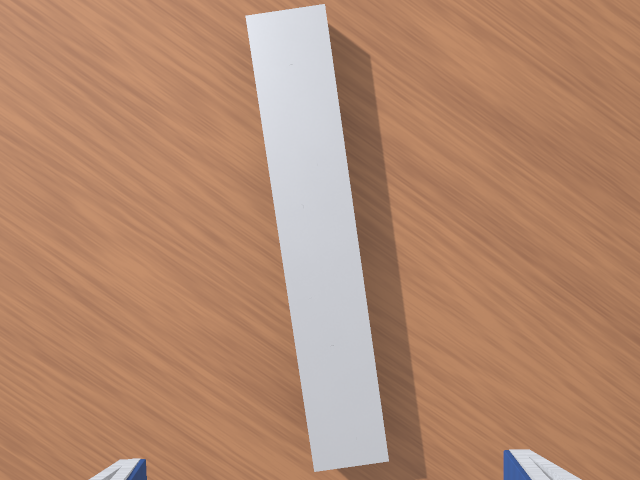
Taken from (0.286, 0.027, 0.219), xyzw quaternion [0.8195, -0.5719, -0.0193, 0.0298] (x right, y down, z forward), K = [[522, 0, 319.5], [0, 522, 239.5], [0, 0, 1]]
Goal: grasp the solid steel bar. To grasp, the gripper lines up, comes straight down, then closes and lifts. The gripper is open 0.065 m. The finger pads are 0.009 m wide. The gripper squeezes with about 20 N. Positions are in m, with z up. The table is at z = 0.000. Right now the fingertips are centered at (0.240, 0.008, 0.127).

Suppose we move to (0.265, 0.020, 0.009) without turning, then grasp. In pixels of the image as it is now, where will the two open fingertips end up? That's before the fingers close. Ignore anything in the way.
(236, 258) and (397, 255)

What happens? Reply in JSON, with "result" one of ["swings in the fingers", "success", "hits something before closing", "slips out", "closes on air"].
{"result": "success"}

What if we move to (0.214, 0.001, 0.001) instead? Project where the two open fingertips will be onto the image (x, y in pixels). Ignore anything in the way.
(240, 383) and (392, 379)

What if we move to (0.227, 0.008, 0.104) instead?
(163, 476) and (447, 469)
